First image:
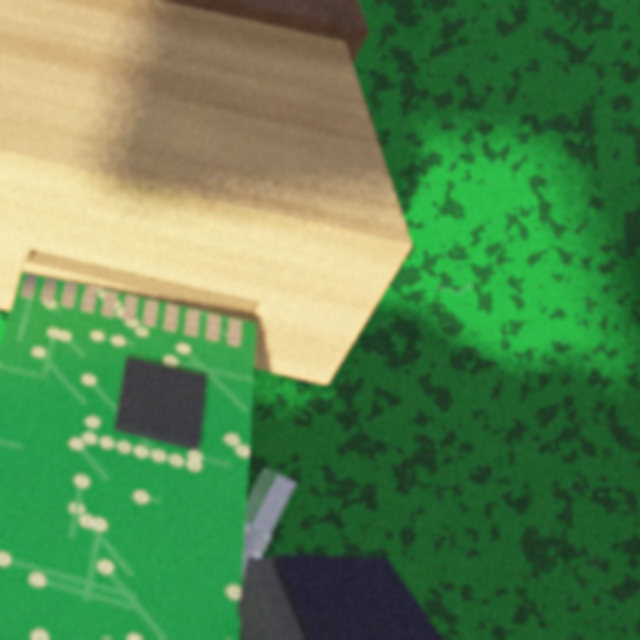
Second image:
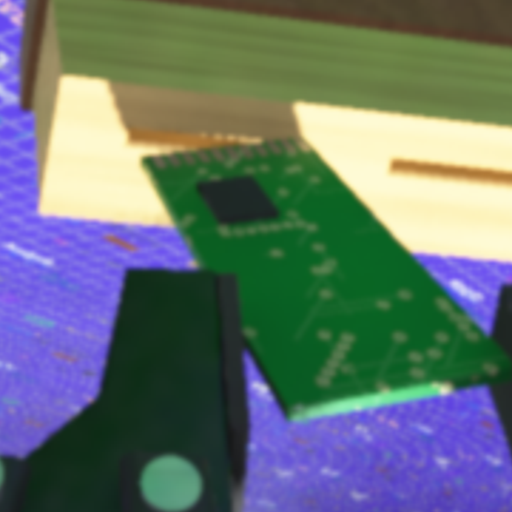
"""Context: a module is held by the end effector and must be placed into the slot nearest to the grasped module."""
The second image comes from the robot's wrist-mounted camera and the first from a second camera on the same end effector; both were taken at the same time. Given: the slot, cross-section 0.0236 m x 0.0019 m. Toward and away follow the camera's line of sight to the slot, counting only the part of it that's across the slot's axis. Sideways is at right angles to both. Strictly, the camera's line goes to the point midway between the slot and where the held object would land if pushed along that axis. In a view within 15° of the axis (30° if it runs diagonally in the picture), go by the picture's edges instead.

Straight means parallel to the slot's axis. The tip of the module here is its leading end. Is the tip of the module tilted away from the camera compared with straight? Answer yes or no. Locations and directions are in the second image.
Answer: no

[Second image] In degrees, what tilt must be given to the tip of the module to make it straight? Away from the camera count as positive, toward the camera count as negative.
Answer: +4.2°

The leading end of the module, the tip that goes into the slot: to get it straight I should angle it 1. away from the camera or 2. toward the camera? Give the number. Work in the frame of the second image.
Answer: 1

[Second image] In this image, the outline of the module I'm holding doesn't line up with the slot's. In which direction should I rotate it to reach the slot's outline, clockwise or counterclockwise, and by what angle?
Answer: Clockwise, 8.7°.

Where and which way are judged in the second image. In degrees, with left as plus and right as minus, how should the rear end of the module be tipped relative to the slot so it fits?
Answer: +8.2°

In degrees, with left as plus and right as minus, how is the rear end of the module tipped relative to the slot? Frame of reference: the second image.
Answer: -8.2°

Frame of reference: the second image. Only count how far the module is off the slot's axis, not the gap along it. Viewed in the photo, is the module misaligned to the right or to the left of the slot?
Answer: Right
